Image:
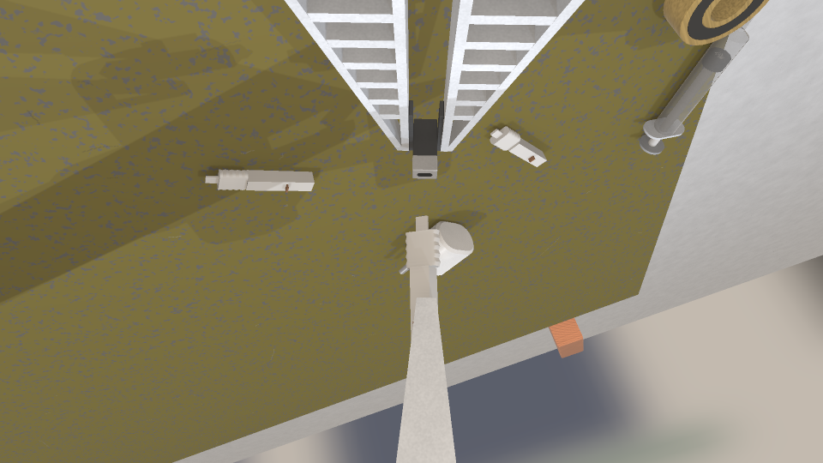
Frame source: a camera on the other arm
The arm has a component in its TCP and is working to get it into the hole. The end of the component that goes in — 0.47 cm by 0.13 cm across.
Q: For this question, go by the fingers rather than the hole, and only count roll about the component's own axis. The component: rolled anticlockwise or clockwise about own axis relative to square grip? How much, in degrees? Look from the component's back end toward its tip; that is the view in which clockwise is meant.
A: Can't tell exactly from this view: probably between 4° anticlockwise and 37° anticlockwise. I'd look again from closer, or from another side.
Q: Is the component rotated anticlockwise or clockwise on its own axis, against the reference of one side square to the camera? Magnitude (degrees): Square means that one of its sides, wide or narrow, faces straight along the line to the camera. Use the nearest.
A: Unclear from this view: somewhere between 7° anticlockwise and 40° anticlockwise. A closer look or another angle would help.
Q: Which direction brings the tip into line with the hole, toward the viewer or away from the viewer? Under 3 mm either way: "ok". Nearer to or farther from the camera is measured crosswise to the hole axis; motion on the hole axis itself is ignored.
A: ok
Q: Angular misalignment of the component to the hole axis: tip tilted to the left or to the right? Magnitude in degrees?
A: Left, 2°
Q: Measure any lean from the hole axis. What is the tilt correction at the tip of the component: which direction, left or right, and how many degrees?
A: Right, 2°
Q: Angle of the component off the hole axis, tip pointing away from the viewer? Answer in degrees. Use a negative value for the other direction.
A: -14
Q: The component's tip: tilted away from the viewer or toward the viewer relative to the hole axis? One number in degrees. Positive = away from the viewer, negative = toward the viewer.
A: -14
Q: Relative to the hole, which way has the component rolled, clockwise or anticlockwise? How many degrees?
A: Can't tell exactly from this view: probably between 5° anticlockwise and 38° anticlockwise. A closer look or another angle would help.
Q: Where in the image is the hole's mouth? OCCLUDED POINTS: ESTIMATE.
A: (424, 174)
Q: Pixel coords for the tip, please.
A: (421, 216)
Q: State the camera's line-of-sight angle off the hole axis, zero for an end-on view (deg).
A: 56°
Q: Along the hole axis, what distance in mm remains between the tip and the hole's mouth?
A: 17.2 mm
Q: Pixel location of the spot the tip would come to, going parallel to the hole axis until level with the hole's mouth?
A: (422, 176)
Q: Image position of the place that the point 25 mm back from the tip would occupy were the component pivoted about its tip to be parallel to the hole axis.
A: (420, 282)
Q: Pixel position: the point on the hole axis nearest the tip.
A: (424, 215)
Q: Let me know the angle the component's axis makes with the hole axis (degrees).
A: 14°
